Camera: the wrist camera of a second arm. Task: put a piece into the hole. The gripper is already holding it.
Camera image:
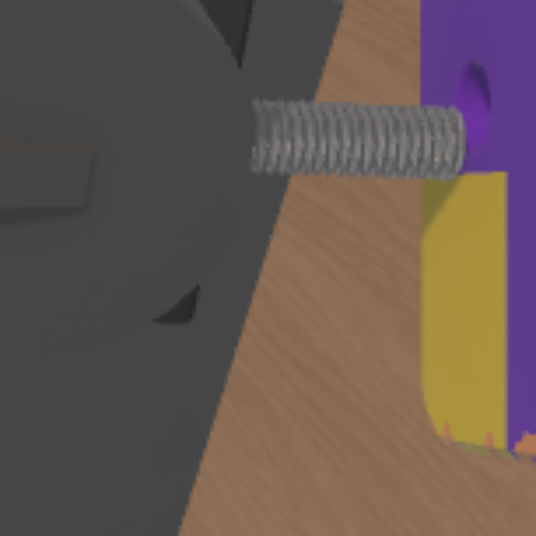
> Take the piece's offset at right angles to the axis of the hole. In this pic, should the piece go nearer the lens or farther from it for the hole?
Nearer
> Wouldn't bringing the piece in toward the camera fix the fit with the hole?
Yes
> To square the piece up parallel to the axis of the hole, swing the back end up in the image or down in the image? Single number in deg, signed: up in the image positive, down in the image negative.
-1.8
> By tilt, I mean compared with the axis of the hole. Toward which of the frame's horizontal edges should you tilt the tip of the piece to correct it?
Toward the top edge
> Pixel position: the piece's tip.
[453, 143]
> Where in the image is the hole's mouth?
[472, 108]
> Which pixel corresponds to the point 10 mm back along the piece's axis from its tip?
[272, 136]
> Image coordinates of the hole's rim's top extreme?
[473, 64]
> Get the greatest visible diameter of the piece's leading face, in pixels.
75 px
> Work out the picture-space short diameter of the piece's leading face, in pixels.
27 px
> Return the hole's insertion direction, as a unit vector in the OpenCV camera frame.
[0.98, 0.00, 0.21]
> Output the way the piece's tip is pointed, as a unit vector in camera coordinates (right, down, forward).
[0.98, 0.03, 0.21]
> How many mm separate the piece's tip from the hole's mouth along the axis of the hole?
0.2 mm
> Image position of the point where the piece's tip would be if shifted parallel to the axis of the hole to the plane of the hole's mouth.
[457, 143]
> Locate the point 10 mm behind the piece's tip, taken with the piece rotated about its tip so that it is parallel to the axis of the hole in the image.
[272, 142]
